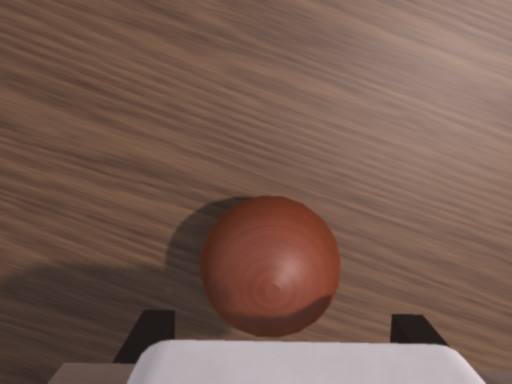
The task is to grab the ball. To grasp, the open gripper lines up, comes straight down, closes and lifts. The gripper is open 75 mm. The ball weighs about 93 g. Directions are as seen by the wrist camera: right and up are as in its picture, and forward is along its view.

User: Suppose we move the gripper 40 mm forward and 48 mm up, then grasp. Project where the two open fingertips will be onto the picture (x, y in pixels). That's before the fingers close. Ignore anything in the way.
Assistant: [193, 187] and [363, 190]

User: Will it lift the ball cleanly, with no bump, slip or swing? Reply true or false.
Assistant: false
